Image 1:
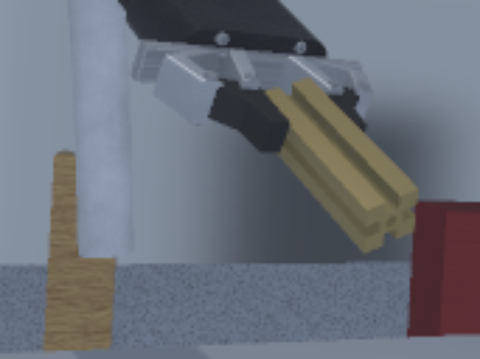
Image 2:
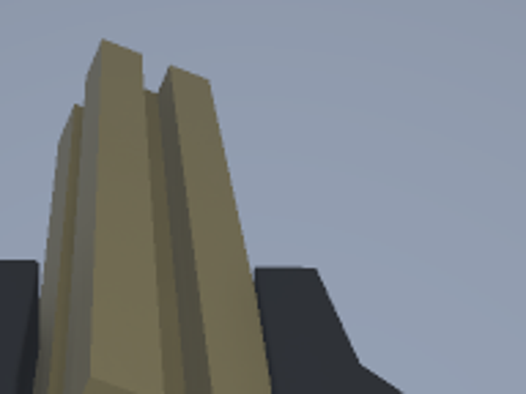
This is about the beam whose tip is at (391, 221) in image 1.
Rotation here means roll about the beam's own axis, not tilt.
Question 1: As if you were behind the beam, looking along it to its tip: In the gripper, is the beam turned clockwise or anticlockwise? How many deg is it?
clockwise, 22°
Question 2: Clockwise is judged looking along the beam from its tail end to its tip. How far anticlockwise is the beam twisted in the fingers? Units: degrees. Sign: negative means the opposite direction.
-22
